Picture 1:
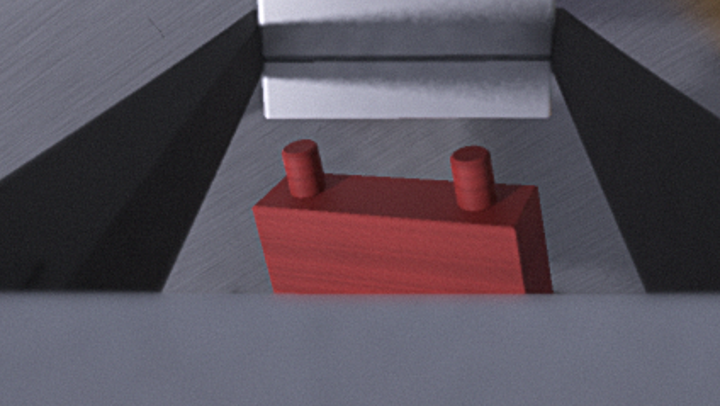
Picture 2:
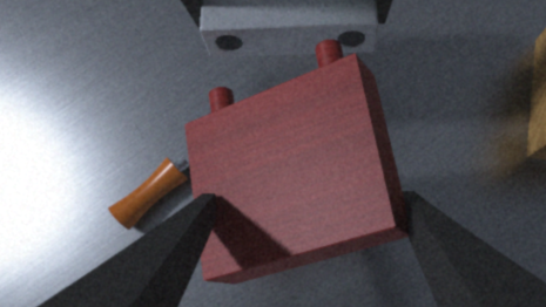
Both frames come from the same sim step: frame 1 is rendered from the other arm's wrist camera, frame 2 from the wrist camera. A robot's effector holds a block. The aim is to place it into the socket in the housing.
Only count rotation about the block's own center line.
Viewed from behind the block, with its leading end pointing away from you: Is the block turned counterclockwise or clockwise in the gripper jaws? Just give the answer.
counterclockwise
